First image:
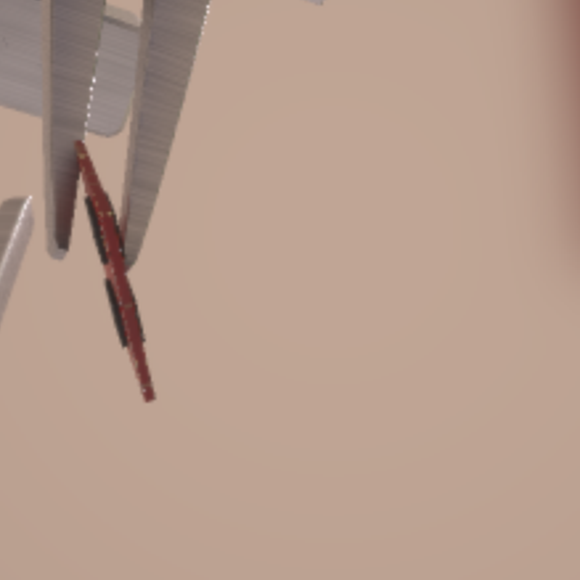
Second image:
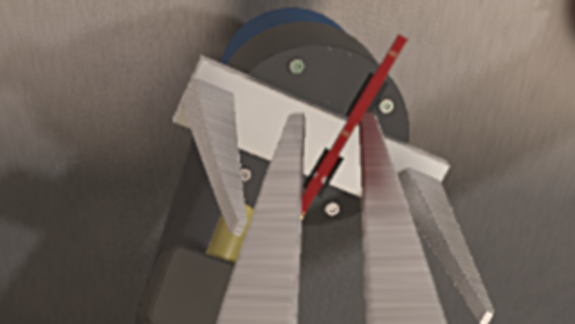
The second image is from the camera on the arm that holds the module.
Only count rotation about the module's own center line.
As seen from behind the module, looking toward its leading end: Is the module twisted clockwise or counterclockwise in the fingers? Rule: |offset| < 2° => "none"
Clockwise
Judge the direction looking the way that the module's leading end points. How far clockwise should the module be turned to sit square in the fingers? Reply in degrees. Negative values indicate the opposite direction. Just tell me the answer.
-31
